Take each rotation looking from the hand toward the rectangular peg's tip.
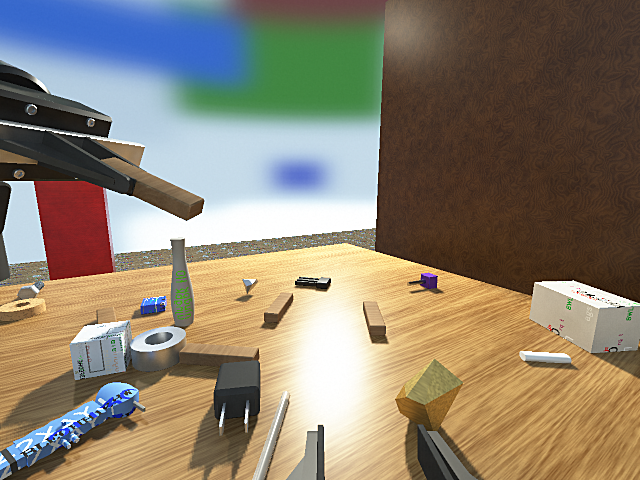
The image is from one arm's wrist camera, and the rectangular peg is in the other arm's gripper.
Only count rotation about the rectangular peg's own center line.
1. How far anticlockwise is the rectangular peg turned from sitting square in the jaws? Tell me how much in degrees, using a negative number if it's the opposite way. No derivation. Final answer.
-14
